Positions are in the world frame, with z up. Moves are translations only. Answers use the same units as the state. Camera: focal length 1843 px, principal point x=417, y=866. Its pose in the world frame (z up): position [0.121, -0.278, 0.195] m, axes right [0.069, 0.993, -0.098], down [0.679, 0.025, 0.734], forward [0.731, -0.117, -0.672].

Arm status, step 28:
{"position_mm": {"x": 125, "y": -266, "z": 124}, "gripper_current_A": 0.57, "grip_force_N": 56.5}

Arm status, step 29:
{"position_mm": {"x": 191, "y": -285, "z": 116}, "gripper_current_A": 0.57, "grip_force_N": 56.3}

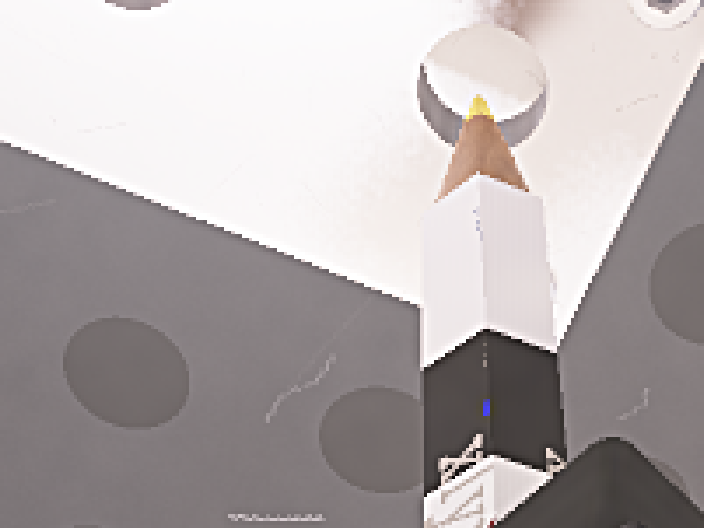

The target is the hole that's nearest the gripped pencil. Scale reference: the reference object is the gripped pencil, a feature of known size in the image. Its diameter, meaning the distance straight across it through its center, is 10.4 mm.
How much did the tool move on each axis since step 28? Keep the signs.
{"x": 66, "y": -19, "z": -8}
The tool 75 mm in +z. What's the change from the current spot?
{"x": 0, "y": 0, "z": 75}
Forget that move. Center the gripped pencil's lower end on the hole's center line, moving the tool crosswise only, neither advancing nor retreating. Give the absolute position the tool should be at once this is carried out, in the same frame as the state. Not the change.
{"x": 191, "y": -285, "z": 116}
